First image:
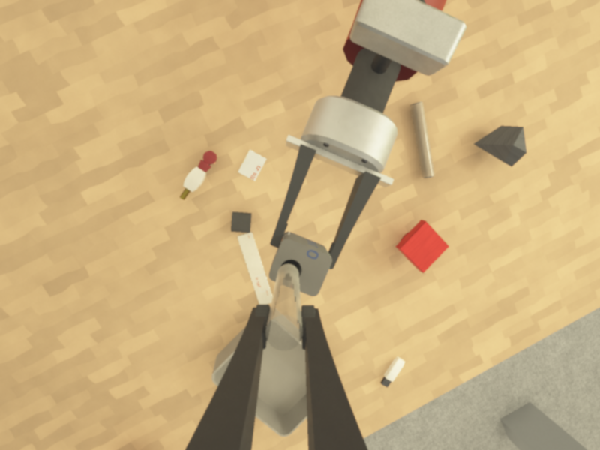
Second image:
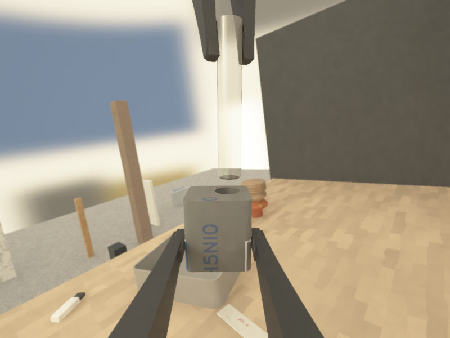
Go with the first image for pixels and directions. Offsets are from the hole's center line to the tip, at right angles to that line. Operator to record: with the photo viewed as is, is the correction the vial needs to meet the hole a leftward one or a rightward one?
Rightward
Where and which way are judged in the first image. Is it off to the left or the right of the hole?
left
